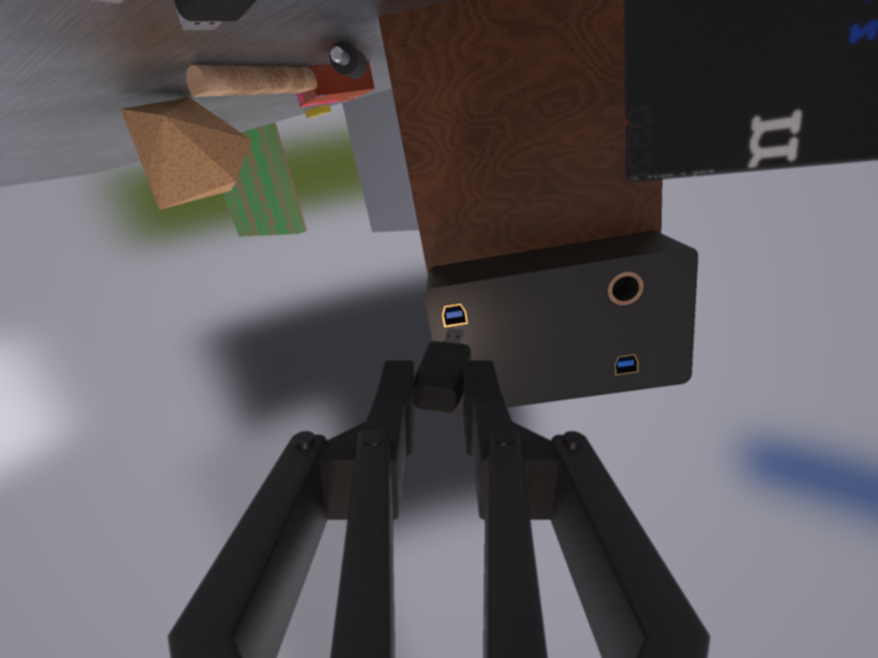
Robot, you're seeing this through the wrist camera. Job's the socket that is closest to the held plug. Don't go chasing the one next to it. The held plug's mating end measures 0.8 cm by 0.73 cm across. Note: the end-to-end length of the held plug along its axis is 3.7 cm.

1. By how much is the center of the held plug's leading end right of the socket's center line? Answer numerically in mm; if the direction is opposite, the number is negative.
0.3

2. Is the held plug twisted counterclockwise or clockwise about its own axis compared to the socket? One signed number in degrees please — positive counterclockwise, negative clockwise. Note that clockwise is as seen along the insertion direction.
-10

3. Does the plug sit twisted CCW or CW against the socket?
It sits twisted 10° CW.

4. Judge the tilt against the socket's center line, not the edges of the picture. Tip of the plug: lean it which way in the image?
Left

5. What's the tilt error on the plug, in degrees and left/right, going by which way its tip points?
11° right

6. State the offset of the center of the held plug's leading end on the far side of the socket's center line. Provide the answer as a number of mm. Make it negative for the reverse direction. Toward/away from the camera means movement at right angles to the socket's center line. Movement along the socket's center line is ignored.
1.4

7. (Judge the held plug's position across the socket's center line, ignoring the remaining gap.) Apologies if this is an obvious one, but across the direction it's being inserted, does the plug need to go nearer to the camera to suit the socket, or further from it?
nearer

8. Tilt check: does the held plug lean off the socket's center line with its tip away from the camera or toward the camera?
Toward

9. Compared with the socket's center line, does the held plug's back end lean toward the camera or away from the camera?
Away

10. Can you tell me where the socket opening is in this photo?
(454,315)

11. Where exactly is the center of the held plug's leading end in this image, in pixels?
(455,337)

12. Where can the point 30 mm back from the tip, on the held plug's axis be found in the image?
(439,384)

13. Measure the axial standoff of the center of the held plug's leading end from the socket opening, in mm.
18.1 mm

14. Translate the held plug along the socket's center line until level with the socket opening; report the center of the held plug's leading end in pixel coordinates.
(455,318)

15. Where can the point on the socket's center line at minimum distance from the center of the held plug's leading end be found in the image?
(454,333)

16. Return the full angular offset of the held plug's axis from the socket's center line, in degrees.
12 degrees
